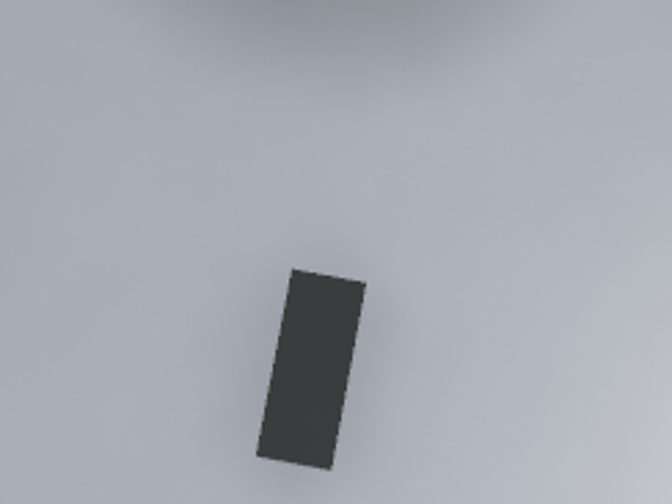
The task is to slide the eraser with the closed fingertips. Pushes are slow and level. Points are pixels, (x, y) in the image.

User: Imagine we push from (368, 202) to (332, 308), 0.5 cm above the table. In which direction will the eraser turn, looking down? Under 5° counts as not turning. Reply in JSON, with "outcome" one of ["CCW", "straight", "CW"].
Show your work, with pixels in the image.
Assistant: In the image, it goes mostly down.
The center of mass is at (311, 370).
The push's line passes through the center of mass.
Pushing down, through the center of mass, slides it with almost no turn.
Answer: {"outcome": "straight"}
